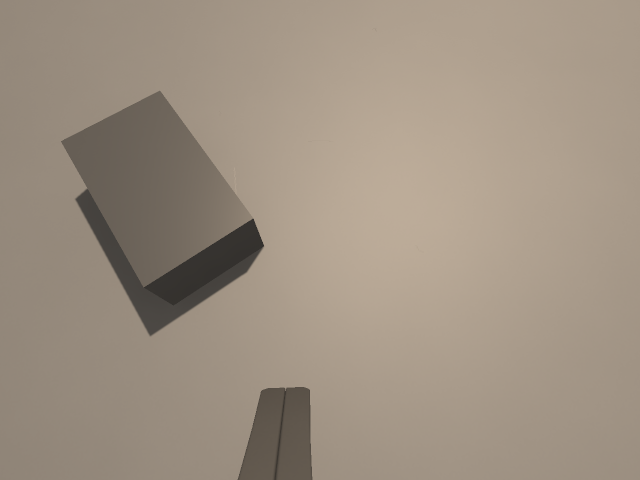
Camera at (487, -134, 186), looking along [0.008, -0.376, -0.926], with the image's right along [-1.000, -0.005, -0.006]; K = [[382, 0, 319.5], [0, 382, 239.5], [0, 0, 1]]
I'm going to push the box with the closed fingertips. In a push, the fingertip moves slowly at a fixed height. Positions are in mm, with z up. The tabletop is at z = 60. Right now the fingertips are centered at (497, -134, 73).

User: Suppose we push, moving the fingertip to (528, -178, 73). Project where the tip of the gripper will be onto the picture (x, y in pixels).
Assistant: (195, 243)

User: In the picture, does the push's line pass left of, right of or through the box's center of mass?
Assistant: Through it

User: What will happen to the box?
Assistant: It slides along with almost no turn.

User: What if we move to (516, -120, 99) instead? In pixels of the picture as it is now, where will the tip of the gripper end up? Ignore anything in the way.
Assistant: (176, 469)

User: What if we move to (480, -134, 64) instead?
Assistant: (345, 393)
